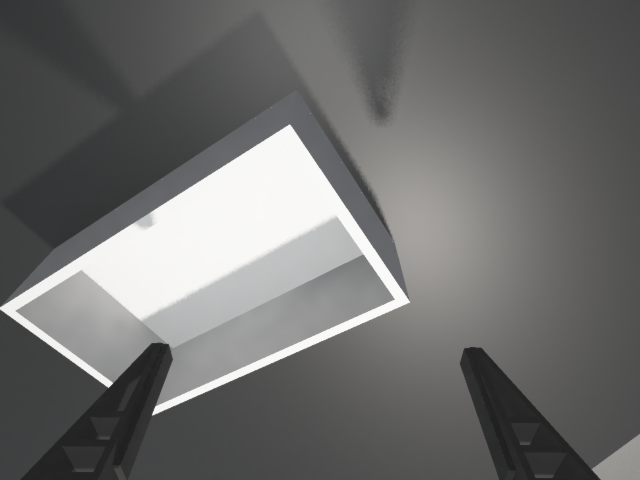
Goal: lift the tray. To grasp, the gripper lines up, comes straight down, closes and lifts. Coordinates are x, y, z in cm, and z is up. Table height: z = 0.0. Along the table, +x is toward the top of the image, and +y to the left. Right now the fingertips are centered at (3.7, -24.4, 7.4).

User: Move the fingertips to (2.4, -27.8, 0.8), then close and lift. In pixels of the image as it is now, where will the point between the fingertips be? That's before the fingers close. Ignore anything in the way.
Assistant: (396, 255)

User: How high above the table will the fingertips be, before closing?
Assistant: 0.8 cm

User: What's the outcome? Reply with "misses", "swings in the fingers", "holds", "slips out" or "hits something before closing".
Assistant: holds
